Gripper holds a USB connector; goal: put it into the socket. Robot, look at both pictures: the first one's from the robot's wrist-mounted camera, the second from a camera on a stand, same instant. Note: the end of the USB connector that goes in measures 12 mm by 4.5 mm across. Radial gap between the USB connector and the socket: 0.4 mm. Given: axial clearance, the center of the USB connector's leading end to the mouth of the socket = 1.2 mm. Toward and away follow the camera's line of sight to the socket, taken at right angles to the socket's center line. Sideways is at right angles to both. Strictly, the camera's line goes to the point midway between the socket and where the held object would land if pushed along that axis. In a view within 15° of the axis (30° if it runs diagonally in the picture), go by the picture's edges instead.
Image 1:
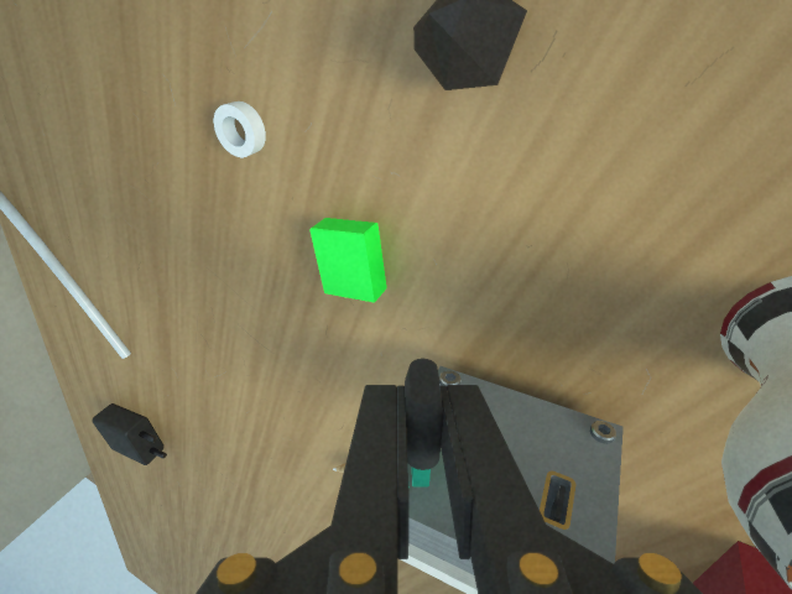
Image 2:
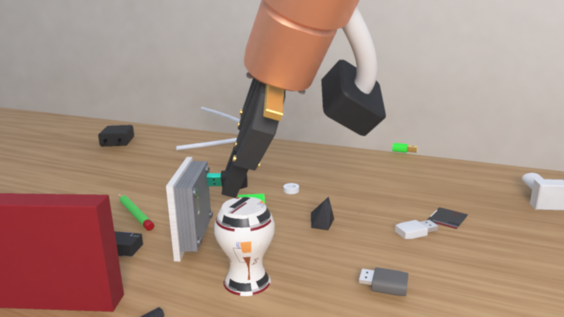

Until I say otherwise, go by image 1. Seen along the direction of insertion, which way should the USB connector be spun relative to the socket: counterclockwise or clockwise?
It should be spun clockwise.

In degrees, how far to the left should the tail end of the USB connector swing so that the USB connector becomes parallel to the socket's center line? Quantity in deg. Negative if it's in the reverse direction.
-1

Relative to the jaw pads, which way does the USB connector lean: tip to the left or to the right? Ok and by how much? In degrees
0 deg

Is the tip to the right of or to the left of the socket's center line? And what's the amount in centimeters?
Left, 3.6 cm

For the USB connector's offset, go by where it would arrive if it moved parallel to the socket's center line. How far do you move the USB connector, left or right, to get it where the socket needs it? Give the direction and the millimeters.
36 mm right

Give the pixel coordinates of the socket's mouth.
(557, 498)

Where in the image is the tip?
(419, 466)

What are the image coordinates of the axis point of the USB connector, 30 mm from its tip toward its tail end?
(423, 389)

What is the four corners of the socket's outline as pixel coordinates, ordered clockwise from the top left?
(551, 474), (571, 481), (564, 525), (543, 516)

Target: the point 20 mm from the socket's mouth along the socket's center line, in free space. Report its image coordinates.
(577, 452)

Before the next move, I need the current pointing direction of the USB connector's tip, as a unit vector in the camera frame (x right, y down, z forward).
[0.00, 0.82, 0.57]

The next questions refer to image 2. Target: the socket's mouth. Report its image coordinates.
(198, 206)

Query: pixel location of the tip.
(207, 179)

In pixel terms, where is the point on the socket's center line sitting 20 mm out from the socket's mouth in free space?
(223, 206)

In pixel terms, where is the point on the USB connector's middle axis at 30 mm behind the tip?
(243, 180)

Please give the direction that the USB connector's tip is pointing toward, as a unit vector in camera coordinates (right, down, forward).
[-1.00, -0.01, 0.04]

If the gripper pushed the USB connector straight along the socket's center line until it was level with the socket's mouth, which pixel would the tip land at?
(206, 179)

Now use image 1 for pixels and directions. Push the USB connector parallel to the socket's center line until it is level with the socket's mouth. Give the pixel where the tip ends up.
(419, 469)

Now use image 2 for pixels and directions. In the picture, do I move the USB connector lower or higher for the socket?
Move it lower in the picture.

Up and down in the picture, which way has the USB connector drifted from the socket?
Up

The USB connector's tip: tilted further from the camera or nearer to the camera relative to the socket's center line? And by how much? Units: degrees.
Nearer, 1 deg
